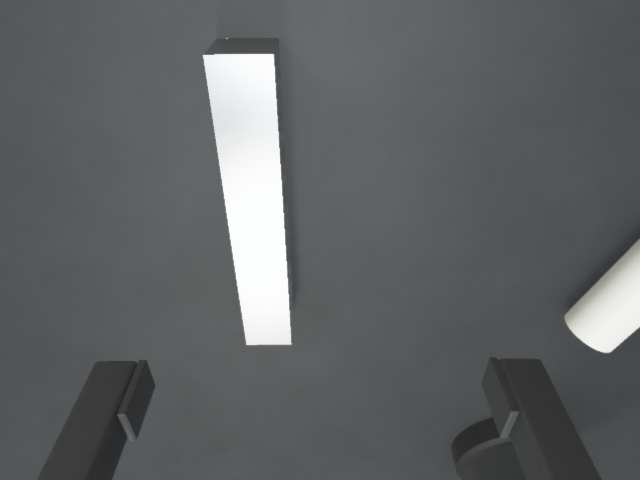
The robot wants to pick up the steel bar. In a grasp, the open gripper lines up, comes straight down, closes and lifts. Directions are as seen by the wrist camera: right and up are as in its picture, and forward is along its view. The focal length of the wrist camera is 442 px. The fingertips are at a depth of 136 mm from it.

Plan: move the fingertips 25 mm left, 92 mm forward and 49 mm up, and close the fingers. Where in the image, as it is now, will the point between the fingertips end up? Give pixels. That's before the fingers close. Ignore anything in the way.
[269, 223]

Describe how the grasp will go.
It's held firmly, and lifts cleanly.

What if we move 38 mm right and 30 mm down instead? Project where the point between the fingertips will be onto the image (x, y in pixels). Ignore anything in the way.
[441, 470]

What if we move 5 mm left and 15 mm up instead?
[302, 321]
